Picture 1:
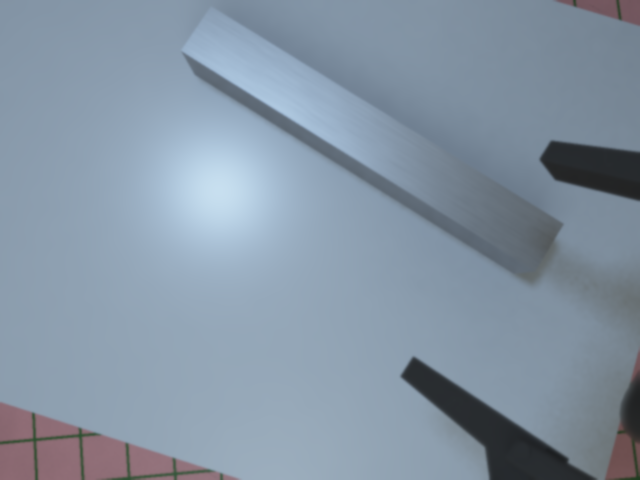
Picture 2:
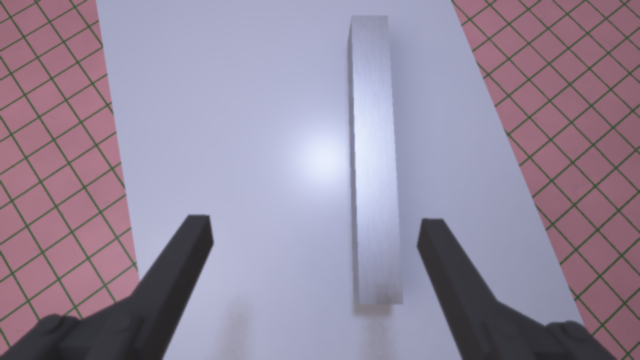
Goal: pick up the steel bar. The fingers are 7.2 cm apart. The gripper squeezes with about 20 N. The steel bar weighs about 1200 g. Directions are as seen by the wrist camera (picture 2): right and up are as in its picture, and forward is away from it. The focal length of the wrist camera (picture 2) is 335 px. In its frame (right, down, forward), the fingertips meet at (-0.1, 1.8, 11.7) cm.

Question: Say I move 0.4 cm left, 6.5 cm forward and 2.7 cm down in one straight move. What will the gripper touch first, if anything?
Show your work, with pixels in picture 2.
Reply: Path of the gripper's tip: (315, 231) to (310, 262)
Height above the table: 11.6 cm to 4.6 cm
Nothing is in the way.
Answer: Nothing

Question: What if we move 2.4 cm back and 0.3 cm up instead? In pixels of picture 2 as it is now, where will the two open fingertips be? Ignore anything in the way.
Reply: (183, 233) and (444, 237)

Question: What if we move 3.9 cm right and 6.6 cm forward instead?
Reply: (322, 211) and (454, 213)
